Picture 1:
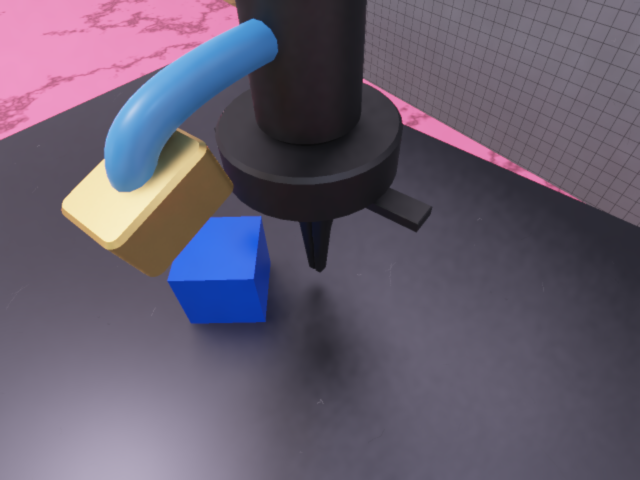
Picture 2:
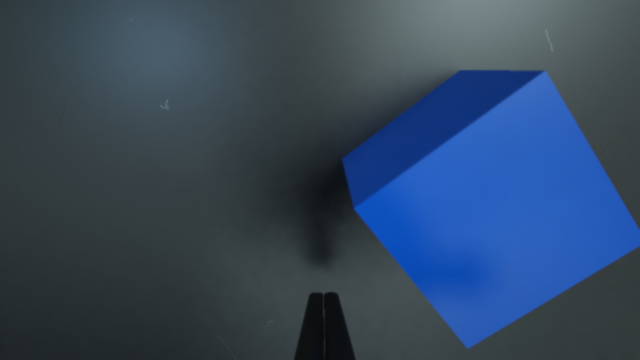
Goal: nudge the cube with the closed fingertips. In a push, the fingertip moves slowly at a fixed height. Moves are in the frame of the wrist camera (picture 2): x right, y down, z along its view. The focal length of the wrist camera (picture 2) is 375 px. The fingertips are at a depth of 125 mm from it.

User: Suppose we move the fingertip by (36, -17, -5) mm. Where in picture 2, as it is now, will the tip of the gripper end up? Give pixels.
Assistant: (436, 251)

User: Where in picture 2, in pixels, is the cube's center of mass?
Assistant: (463, 192)

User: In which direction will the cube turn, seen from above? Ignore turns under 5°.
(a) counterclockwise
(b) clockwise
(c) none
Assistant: a

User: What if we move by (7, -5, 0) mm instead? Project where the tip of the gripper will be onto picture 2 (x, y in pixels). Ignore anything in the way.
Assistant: (343, 286)

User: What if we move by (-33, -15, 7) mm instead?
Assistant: (229, 249)
